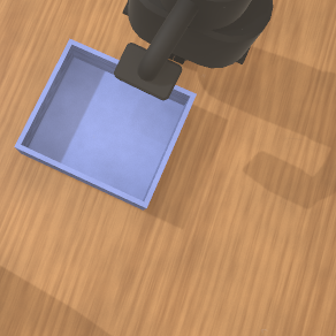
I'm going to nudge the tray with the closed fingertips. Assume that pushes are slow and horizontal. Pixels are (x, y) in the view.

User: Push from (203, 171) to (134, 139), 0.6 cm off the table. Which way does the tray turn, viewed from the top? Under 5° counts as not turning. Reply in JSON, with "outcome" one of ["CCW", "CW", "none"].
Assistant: {"outcome": "none"}
